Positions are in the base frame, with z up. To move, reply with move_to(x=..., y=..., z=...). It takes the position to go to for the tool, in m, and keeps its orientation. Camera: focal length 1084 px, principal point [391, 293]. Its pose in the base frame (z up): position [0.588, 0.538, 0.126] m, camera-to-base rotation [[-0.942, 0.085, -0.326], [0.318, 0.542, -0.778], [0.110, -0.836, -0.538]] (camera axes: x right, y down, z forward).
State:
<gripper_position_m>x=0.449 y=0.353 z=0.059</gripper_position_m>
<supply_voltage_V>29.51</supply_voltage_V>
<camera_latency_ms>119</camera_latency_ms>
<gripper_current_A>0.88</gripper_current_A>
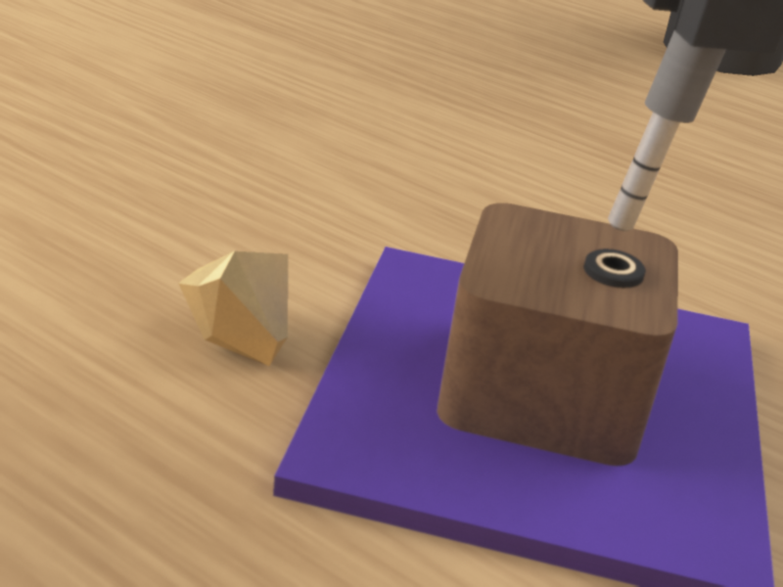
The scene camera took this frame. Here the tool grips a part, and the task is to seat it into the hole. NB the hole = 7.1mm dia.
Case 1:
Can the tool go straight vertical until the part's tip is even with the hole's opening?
move_to(x=0.449, y=0.353, z=0.049)
